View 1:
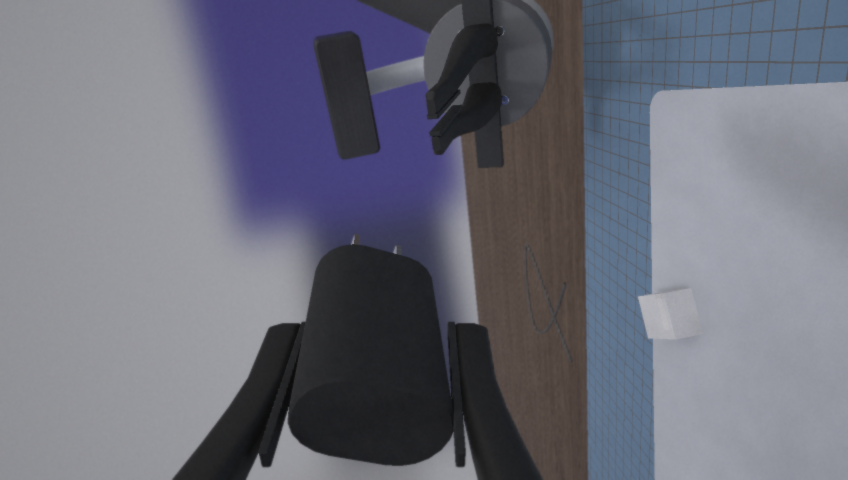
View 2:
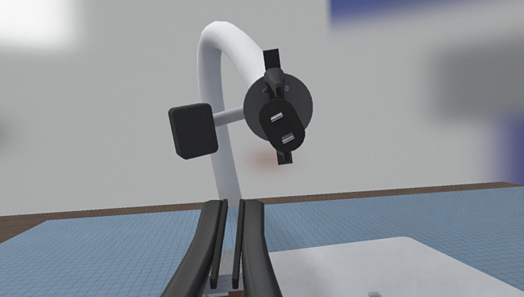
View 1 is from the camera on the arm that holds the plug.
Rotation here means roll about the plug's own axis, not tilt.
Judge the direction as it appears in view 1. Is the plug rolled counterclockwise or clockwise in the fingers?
Clockwise
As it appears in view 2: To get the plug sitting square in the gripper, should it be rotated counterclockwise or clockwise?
Clockwise
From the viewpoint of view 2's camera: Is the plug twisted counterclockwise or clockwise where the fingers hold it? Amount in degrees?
Counterclockwise, 20°
